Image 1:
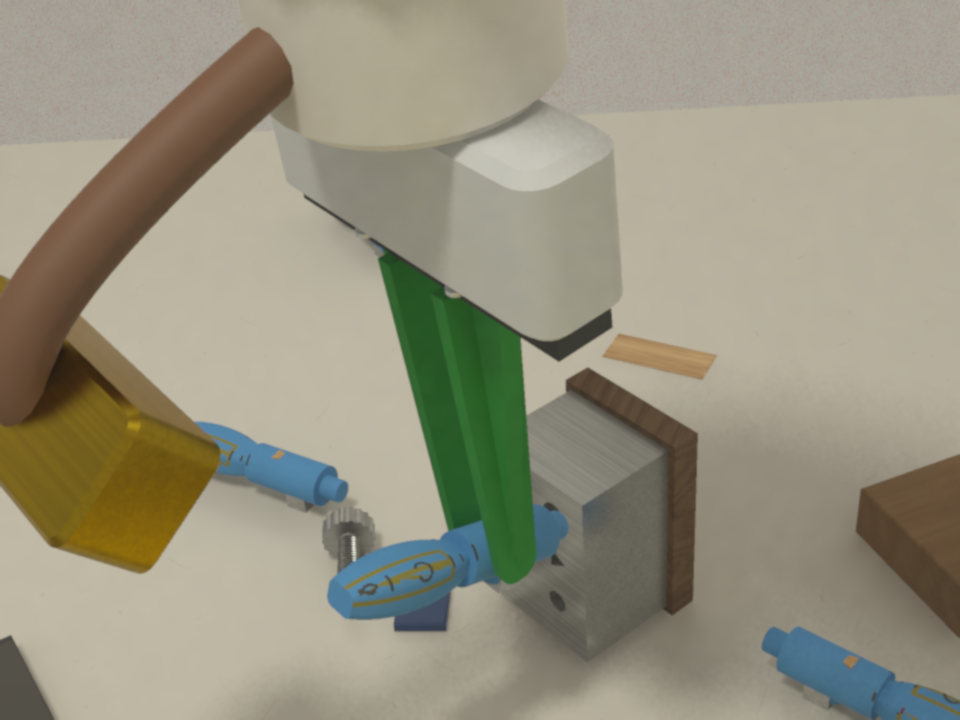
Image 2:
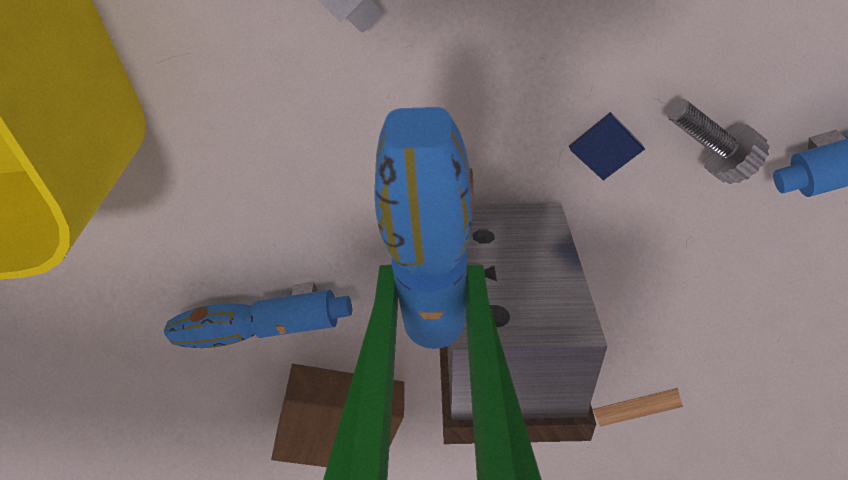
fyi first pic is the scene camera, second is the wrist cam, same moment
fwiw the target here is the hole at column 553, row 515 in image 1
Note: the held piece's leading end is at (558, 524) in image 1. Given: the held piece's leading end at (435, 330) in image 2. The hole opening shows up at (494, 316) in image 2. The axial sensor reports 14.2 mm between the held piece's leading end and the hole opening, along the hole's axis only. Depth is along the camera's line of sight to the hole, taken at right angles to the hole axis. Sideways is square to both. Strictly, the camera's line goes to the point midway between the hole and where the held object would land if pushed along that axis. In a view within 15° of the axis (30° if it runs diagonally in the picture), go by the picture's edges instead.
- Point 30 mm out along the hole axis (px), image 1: (478, 562)
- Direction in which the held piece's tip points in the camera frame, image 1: [0.73, -0.16, 0.67]
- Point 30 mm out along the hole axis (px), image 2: (501, 241)
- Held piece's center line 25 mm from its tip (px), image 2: (431, 289)
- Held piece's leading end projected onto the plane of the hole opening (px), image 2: (435, 363)
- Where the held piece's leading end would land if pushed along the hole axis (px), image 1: (593, 501)
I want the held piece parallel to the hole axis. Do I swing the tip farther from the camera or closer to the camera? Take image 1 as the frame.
Closer
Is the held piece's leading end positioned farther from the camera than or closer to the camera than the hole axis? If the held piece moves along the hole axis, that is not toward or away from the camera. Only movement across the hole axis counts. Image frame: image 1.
Closer
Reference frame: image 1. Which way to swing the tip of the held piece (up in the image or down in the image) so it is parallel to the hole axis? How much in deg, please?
10° up
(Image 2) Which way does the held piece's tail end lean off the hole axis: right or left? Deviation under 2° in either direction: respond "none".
none
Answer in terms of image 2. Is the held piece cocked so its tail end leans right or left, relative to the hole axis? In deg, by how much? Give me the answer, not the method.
0°
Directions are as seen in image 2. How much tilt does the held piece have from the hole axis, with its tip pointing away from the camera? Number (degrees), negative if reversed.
+18
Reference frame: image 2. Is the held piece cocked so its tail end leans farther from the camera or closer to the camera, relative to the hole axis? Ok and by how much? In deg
18° closer
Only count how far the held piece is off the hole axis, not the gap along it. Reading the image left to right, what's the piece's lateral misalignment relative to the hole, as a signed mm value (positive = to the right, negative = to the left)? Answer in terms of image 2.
-16.8 mm
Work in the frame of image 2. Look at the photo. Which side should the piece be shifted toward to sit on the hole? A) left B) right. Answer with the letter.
B
